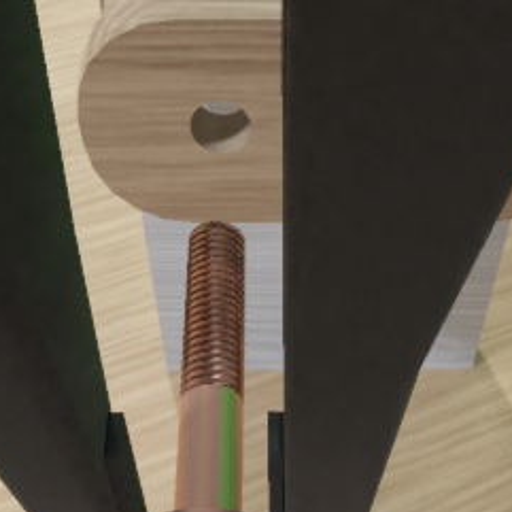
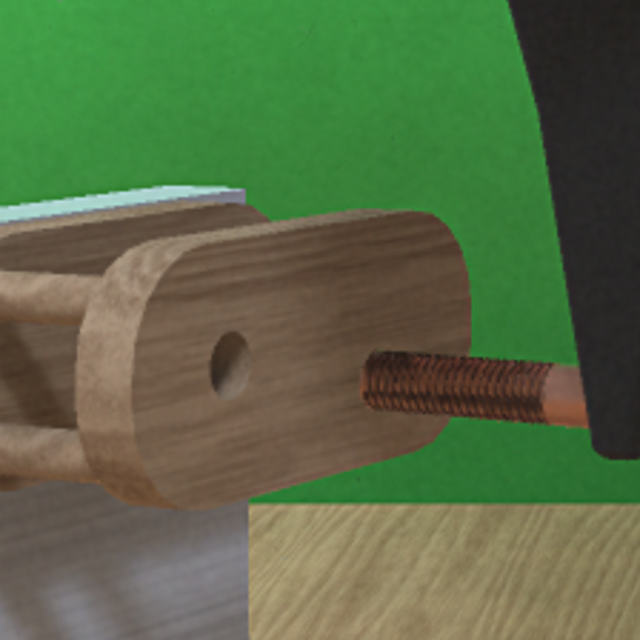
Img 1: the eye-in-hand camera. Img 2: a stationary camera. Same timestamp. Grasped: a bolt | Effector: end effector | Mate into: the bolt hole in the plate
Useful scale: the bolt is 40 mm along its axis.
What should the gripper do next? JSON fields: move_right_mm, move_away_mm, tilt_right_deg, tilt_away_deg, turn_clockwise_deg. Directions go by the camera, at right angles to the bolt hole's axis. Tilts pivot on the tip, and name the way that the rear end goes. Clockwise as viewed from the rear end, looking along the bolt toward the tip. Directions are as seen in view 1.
{"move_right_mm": 0.0, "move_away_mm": -0.3, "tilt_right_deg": 0, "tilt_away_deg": 0, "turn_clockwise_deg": 0}
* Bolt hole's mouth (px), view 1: (220, 127)
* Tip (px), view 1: (217, 241)
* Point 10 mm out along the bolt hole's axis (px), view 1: (218, 189)
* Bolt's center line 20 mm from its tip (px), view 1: (211, 398)
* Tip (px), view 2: (375, 379)
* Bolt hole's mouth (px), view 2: (230, 365)
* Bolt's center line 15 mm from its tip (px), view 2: (506, 390)
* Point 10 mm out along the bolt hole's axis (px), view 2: (313, 371)
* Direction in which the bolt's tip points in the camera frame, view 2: [-0.89, 0.00, 0.46]
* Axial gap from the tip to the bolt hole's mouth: 17.3 mm
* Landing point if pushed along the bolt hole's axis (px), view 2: (230, 369)
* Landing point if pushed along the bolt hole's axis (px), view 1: (220, 130)
